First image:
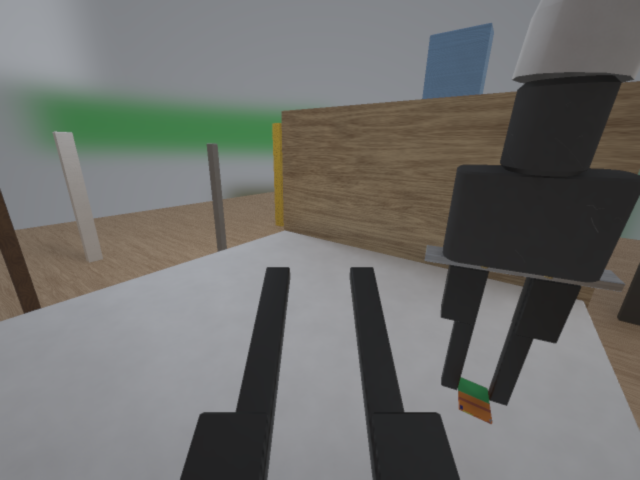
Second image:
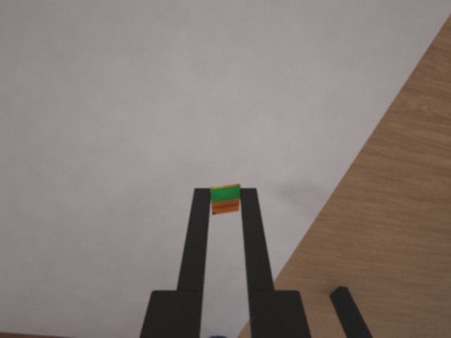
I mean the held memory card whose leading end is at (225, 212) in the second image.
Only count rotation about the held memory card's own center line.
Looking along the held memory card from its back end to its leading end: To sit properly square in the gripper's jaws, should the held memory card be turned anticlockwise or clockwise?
Clockwise
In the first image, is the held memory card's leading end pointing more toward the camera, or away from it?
Toward
